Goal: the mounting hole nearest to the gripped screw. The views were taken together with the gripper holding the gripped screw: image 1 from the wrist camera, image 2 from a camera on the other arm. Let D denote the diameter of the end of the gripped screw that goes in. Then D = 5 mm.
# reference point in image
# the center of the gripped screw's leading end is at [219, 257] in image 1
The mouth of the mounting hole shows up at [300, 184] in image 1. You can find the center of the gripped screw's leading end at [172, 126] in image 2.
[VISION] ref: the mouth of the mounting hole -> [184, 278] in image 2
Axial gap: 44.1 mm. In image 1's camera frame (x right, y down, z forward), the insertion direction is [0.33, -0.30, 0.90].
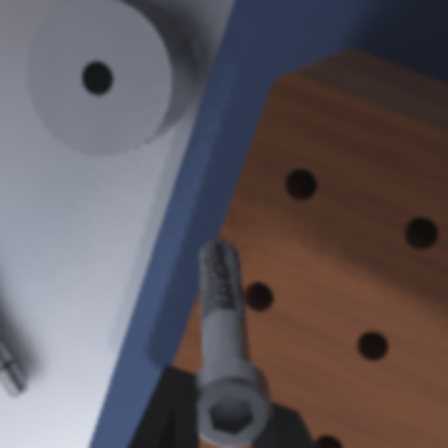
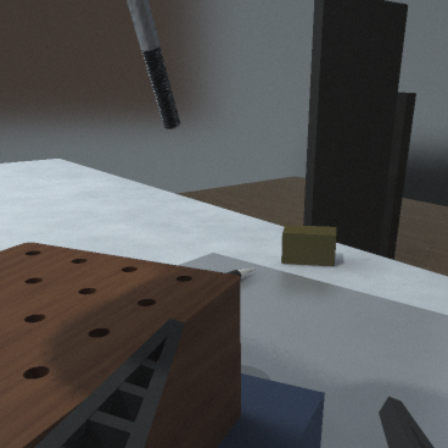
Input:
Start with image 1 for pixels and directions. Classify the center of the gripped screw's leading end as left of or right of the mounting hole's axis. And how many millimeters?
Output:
0 mm

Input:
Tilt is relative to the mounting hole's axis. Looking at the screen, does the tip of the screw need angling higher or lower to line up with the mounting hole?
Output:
Lower

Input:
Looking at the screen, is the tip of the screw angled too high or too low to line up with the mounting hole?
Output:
Too high

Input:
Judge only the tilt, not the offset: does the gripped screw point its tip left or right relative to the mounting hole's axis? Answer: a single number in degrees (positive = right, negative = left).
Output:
-18

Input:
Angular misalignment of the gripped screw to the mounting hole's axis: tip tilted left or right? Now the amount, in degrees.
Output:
Left, 18°
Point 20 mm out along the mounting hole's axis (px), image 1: [269, 210]
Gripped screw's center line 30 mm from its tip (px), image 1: [228, 377]
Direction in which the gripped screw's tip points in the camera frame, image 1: [0.01, -0.45, 0.89]
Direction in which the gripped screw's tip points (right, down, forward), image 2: [0.15, 0.71, 0.69]
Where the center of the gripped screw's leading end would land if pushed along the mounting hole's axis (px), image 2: [182, 278]
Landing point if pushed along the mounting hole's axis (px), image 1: [298, 189]
